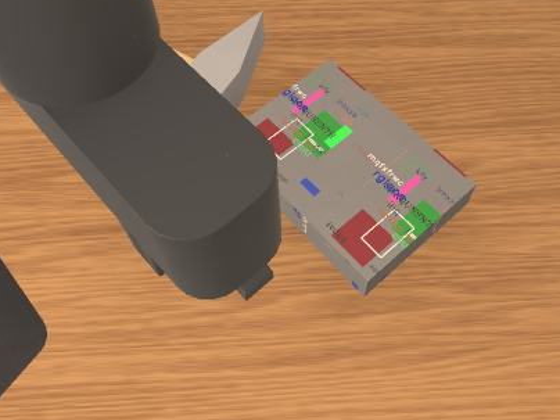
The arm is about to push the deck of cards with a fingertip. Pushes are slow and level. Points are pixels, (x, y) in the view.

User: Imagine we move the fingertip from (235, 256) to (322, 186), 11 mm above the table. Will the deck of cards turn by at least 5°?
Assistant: No.
